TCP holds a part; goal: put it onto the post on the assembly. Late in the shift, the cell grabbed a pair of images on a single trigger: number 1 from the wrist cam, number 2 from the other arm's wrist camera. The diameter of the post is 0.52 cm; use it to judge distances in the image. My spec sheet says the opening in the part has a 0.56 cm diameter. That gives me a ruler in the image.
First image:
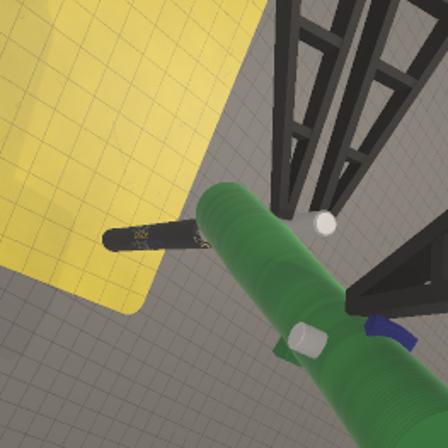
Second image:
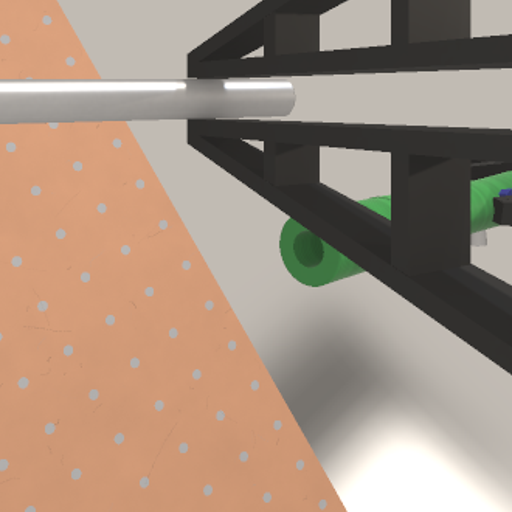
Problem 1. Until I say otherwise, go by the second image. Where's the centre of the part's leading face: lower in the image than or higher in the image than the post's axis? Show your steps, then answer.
Leading end at (308, 249), post at (286, 97)
Gap along the axis ≈ 8.0 mm
Pushed straight on, it lands at (263, 254)
Its miss has a component of 154.9 px down in the image
Scale that way ≈ 7.06 px/mm
Offset = 154.9 / 7.06 = 21.9 mm
So: Lower
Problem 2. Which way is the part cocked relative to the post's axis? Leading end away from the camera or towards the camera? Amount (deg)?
20° towards
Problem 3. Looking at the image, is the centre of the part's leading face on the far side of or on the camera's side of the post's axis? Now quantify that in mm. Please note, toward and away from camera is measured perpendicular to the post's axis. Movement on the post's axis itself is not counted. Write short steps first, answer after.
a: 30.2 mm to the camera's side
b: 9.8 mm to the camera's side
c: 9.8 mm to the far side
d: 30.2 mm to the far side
The second image: leading end at (308, 249), post at (286, 97)
The first image: leading end at (227, 213), post at (325, 223)
Let g be the gap along the axis, d the offset away from the second image's camera, and s the offset downward in the second image
s ≈ 21.9 mm
In the second image it looks 2.9 mm out along the axis: 0.84 g - 0.54 d + 0.07 s = 2.9
In the first image it looks -3.0 mm across the axis (down is positive): 0.86 d - 0.52 s = -3.0
Solving: g = 7.9 mm, d = 9.8 mm
So: c
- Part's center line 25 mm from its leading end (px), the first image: (267, 259)
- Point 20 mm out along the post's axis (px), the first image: (377, 219)
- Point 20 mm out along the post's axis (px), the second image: (398, 96)
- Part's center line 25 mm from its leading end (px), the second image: (390, 227)
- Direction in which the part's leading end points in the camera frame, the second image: [-0.69, 0.00, -0.72]
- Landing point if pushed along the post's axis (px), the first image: (211, 215)
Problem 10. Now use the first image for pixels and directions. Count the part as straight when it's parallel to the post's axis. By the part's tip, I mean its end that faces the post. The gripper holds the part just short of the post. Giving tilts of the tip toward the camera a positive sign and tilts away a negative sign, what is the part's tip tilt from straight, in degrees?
-9°
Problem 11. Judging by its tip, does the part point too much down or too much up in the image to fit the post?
up
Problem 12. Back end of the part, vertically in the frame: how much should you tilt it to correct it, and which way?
18°, up
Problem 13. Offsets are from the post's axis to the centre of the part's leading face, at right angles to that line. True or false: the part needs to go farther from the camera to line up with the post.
True
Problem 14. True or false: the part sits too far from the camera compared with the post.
False
